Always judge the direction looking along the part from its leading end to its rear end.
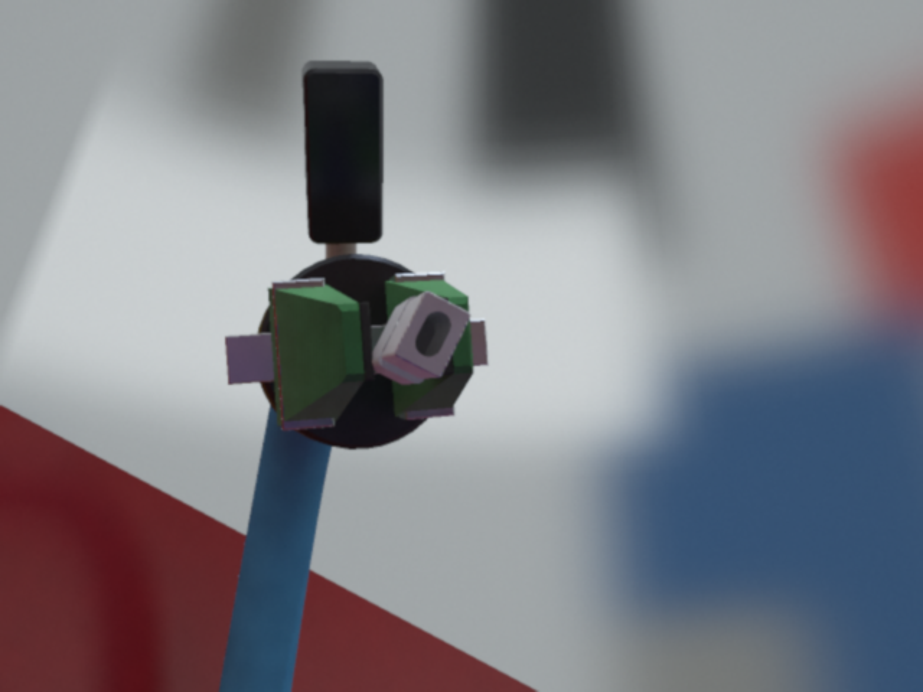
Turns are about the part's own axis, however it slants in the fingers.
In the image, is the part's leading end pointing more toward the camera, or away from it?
toward
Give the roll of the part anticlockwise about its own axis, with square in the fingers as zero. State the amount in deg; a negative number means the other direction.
-31
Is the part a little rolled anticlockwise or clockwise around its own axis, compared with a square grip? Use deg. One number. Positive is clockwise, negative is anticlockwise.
31
